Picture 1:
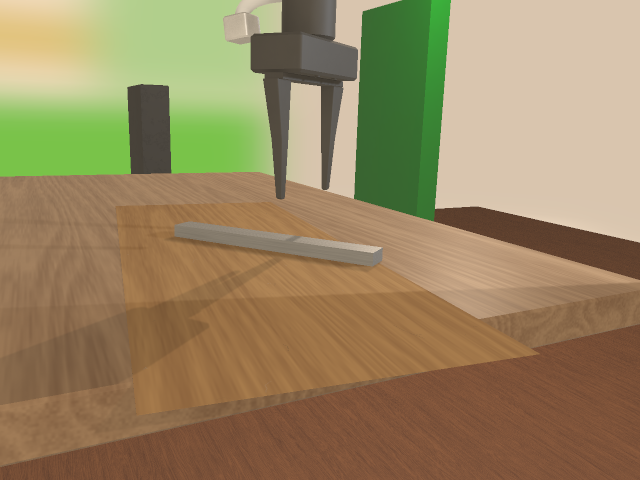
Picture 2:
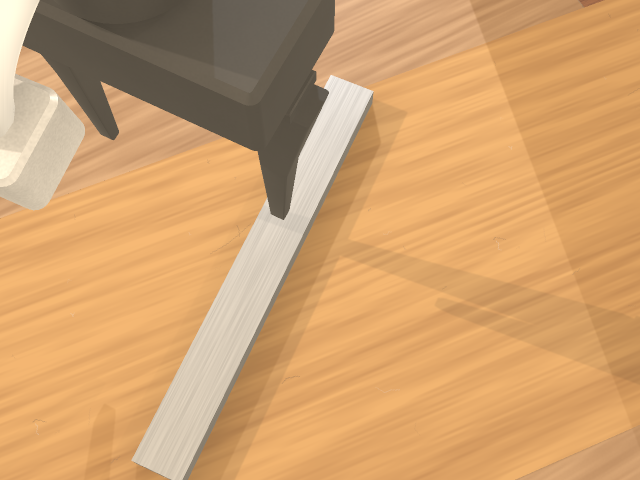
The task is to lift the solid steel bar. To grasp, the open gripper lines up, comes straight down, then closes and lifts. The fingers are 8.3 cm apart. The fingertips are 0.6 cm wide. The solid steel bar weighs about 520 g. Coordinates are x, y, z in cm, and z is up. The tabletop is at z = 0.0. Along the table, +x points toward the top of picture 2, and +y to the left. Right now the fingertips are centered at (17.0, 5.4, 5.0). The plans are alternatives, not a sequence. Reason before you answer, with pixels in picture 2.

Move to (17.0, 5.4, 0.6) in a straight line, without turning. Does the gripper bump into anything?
Path of the gripper's tip: (193, 172) to (205, 210)
Height above the table: 5.0 cm to 0.6 cm
After 3.8 cm, a finger hits the solid steel bar at (276, 244).
Answer: Yes

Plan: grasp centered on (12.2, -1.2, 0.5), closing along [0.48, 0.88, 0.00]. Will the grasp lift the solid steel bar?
Open fingertips: (261, 264) and (411, 342)
Their height above the table: 0.5 cm
Way in: a finger hits the solid steel bar at (262, 255).
Answer: No

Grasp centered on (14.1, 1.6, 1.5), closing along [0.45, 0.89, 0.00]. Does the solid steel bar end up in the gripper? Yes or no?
Open fingertips: (202, 222) and (354, 295)
Their height above the table: 1.5 cm
Way in: clear.
Between the pads: nothing. They close 0.3 cm short of it.
Answer: No

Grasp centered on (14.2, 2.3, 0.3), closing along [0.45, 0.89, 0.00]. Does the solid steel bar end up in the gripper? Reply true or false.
Open fingertips: (192, 230) and (339, 301)
Their height above the table: 0.3 cm
Way in: clear.
The fingers overlap it by 0.9 cm from their tips.
Width at the pads: 2.4 cm
Once gripped, the pads press on it head-on.
Weight: about 520 g
Center of mass: (263, 264), 0.1 cm horizontally from the middle of where it's gripped
The pads can hold that.
Answer: true

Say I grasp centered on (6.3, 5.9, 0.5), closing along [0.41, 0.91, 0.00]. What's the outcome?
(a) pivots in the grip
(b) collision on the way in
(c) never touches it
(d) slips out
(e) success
Open fingertips: (104, 387) and (264, 461)
Their height above the table: 0.5 cm
Way in: clear.
The fingers overlap it by 0.7 cm from their tips.
Width at the pads: 2.4 cm
Once gripped, the pads press on it head-on.
Weight: about 520 g
Center of mass: (263, 264), 8.5 cm horizontally from the middle of where it's gripped
That's more twist than the pads can resist.
Answer: a
